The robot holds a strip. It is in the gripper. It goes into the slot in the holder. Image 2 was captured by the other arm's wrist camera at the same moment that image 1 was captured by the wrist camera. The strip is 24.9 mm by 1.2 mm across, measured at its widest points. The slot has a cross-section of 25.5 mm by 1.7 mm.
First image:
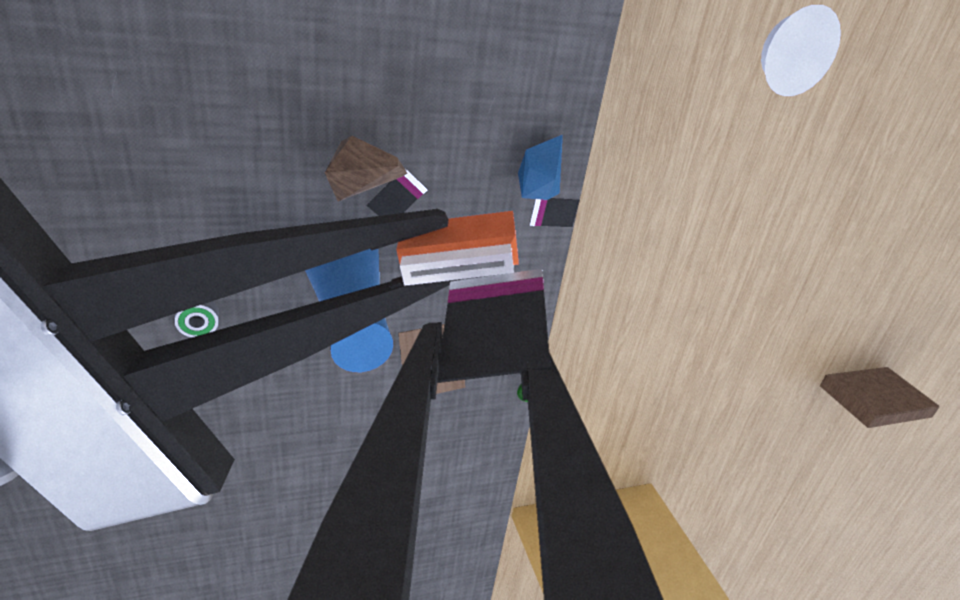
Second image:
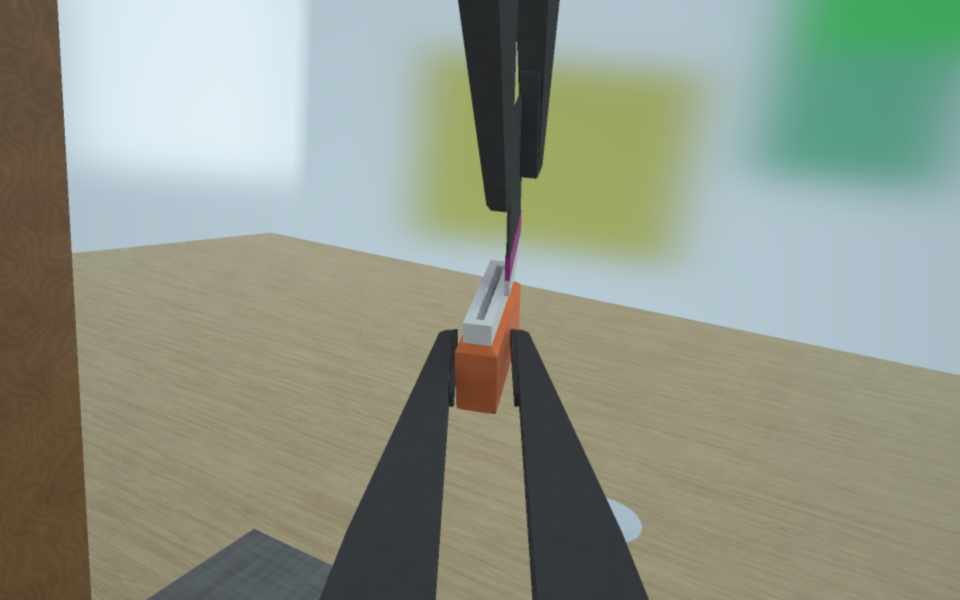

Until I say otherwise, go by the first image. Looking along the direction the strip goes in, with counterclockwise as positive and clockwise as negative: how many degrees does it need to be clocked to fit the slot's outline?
-3°
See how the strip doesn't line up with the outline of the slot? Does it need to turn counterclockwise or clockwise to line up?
clockwise
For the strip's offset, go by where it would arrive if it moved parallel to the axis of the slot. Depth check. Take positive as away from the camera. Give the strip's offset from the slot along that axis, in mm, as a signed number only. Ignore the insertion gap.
+1.8
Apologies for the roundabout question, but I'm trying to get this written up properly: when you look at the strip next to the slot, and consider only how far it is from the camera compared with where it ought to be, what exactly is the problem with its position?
It's too far from the camera
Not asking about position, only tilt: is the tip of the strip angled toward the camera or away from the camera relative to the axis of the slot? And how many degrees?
0°
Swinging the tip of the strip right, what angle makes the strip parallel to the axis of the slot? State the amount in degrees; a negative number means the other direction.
-2
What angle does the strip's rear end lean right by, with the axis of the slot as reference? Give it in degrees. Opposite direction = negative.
-2
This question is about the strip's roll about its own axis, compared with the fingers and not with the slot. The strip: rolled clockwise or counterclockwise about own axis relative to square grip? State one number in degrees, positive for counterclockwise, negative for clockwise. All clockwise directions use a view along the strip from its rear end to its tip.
11
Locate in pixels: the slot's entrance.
(457, 269)
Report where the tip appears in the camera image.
(496, 277)
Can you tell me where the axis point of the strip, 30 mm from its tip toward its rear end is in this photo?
(493, 346)
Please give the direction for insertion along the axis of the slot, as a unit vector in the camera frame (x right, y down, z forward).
[0.00, -0.55, 0.84]
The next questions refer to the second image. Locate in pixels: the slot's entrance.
(491, 289)
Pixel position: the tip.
(512, 269)
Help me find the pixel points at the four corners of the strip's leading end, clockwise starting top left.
(516, 245), (520, 245), (509, 296), (504, 296)
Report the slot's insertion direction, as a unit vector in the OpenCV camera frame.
[0.00, 0.86, 0.50]
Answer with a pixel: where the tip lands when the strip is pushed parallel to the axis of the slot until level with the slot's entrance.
(512, 271)
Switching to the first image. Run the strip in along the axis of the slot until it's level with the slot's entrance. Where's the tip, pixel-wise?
(496, 275)
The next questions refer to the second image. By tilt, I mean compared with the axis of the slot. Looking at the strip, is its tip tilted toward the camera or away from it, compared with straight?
away
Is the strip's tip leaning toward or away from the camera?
It's leaning away from the camera.
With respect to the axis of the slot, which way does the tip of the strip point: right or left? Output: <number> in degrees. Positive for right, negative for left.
0
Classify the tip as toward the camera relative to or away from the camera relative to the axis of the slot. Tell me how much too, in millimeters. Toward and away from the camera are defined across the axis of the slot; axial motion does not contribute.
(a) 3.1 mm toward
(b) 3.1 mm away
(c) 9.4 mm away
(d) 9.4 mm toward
c
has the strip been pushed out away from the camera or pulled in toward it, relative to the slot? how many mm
pushed out away from the camera, 9.4 mm
